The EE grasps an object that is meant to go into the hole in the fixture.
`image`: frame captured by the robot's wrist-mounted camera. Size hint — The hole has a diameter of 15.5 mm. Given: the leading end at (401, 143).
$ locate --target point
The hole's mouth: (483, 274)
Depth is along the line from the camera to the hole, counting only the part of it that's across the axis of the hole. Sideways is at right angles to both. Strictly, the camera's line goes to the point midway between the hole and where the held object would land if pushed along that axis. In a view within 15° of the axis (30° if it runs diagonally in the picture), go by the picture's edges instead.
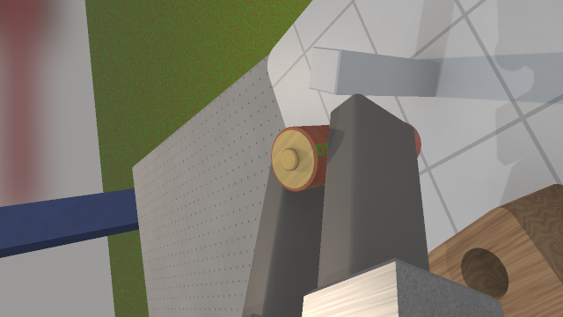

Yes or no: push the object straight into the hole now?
No. Tilt the object's rear end 3° up in the image and 9° away from the camera, pivoting on its leading end. Shift the object 45 mm down in the image and 4 mm towards the camera. Then push it straight in.
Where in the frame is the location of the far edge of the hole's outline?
(463, 277)
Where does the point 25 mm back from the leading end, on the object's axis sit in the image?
(357, 149)
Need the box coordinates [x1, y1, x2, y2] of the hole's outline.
[461, 248, 508, 300]
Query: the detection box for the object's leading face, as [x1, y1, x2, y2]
[382, 121, 421, 165]
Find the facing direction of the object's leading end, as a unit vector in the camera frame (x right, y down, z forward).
[0.58, 0.01, 0.81]
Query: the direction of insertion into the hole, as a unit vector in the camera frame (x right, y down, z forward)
[0.71, -0.01, 0.70]
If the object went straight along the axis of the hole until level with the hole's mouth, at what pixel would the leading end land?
(422, 141)
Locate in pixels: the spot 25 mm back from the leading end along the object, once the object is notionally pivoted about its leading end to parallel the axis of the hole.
(345, 150)
